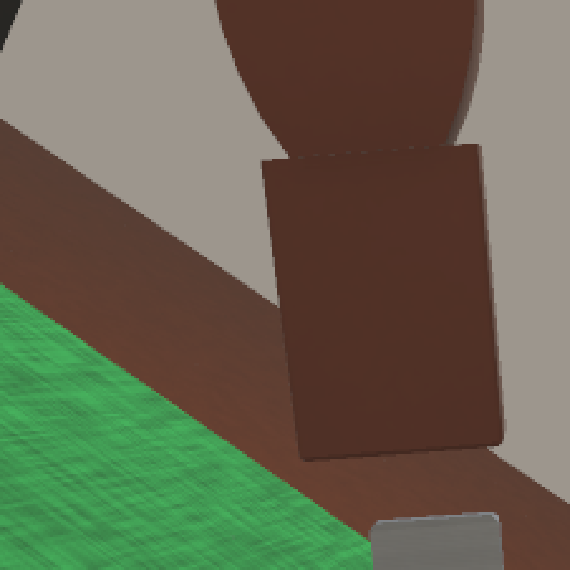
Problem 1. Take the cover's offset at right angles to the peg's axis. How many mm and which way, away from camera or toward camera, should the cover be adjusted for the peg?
1.7 mm away from the camera.
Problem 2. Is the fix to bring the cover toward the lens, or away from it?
Away from the lens, 1.7 mm.
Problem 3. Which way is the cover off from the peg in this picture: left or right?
left
